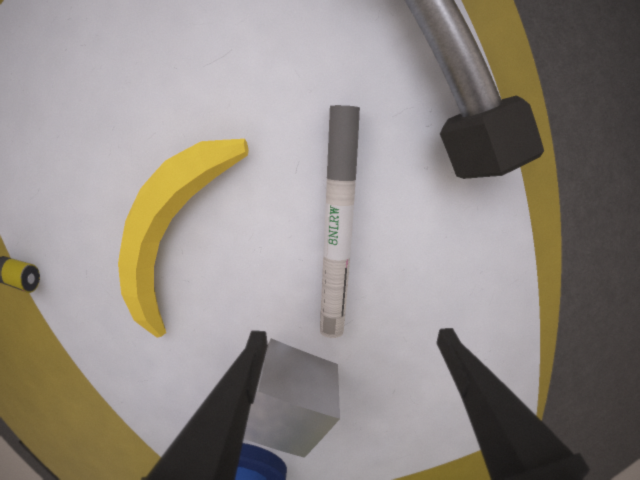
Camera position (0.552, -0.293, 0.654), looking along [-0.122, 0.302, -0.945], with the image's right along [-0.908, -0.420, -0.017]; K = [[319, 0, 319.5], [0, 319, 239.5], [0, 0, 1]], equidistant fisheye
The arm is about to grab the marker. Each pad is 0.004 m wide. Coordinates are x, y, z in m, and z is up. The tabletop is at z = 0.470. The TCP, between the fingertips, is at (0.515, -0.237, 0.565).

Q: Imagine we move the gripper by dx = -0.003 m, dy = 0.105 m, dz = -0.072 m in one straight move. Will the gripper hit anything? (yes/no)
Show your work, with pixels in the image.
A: Path of the gripper's tip: (354, 339) to (279, 386)
Height above the table: 0.095 m to 0.024 m
After 0.115 m, a finger hits the steel cube at (330, 416).
Answer: yes

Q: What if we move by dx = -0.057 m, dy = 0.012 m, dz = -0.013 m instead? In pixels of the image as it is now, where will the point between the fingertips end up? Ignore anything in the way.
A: (448, 377)

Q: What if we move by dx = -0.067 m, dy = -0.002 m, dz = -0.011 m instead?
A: (483, 363)
